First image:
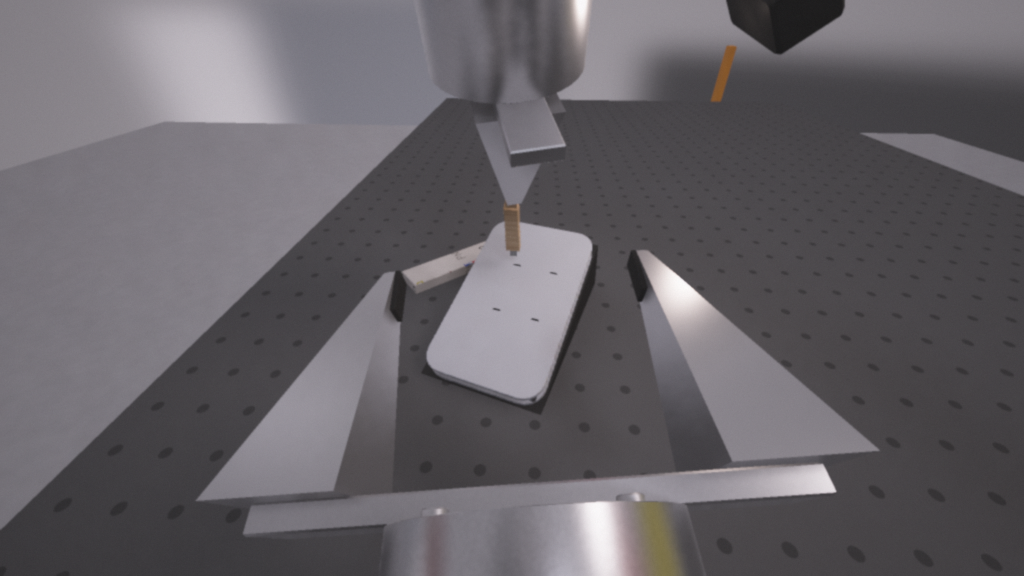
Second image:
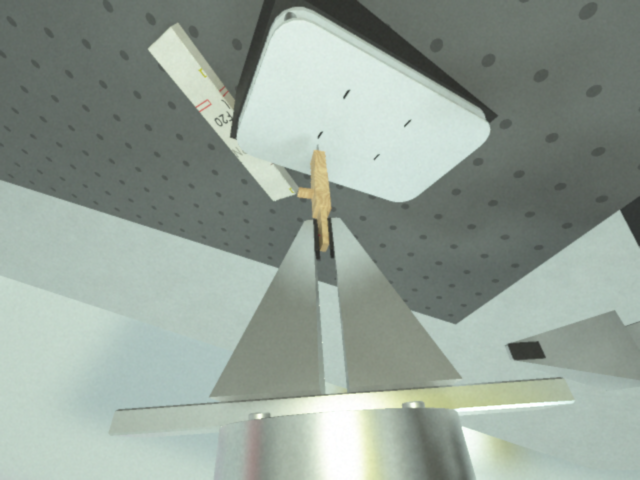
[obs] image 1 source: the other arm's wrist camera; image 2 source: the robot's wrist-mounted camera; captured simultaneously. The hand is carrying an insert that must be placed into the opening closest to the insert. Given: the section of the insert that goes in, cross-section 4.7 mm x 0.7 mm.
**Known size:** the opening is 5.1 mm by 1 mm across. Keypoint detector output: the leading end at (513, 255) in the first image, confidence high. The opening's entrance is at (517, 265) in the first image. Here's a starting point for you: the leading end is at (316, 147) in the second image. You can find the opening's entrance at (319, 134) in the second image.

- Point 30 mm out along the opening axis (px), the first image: (511, 234)
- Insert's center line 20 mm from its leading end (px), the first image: (512, 234)
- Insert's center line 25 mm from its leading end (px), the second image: (319, 182)
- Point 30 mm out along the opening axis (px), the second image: (323, 179)
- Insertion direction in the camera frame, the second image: [-0.05, -0.87, 0.49]
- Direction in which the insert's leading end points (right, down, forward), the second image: [-0.06, -0.82, 0.57]
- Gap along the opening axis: 7.7 mm
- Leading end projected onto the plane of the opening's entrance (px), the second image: (316, 136)
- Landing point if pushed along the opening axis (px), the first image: (515, 263)
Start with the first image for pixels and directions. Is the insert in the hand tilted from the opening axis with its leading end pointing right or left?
Left
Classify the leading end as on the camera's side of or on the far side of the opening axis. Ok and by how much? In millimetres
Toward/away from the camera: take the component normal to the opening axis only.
2.0 mm to the far side
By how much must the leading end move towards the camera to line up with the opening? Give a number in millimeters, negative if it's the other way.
+2.0
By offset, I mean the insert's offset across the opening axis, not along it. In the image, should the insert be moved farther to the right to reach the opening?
Yes
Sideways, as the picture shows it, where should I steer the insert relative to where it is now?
Further right
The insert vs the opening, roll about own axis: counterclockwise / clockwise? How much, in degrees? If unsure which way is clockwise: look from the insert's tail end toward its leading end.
Can't tell exactly from this view: somewhere between 8° clockwise and 24° counterclockwise. A closer look or another angle would help.
